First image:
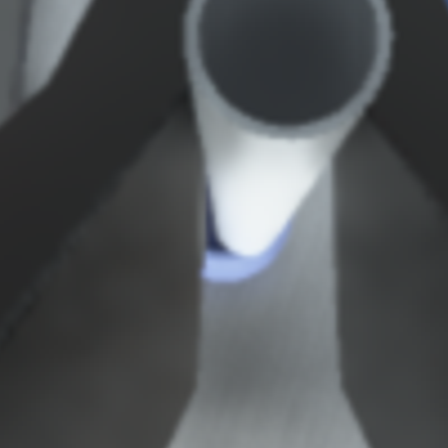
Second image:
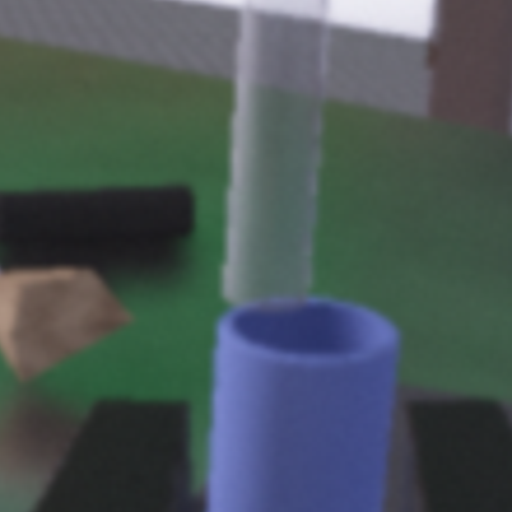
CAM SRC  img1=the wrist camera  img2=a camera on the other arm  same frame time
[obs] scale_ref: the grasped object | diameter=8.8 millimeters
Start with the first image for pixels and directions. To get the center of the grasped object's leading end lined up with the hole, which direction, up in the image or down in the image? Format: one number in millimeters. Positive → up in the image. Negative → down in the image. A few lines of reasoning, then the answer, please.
Tip at (247, 222), hole at (224, 192)
Gap along the axis ≈ 4.1 mm
Pushed straight in, it lands at (247, 223)
Its miss has a component of 31.4 px down in the image
Scale that way ≈ 7.22 px/mm
Offset = 31.4 / 7.22 = 4.3 mm
So: 4.3
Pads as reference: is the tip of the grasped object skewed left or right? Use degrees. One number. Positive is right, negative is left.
-1
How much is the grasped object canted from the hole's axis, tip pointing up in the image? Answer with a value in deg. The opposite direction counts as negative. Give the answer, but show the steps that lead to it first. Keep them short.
Tip at (247, 222)
50 mm back along its center line: (252, 199)
If it were straight, that would be at (252, 199)
The difference has a component of 0.0 px up in the image
At about 9.35 px/mm, that's 0.0 / 9.35 = 0.0 mm
Its back end leans asin(0.0 / 50) = 0° that way
So: 0
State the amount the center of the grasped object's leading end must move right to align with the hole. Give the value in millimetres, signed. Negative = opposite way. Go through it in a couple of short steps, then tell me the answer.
Tip at (247, 222), hole at (224, 192)
Gap along the axis ≈ 4.1 mm
Pushed straight in, it lands at (247, 223)
Its miss has a component of 23.3 px right
Scale that way ≈ 6.97 px/mm
Offset = 23.3 / 6.97 = 3.3 mm
So: -3.3
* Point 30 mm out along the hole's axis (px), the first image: (223, 176)
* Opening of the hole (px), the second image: (309, 327)
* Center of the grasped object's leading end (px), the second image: (266, 296)
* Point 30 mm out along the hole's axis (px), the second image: (330, 58)
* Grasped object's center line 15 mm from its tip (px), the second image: (275, 161)
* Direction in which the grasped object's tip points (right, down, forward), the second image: [-0.07, 0.96, 0.28]
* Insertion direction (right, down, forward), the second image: [-0.07, 0.96, 0.28]
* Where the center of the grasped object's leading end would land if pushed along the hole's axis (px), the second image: (263, 332)
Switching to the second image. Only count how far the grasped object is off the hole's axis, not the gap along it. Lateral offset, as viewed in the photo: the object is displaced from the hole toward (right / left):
Left
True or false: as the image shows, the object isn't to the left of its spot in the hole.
False
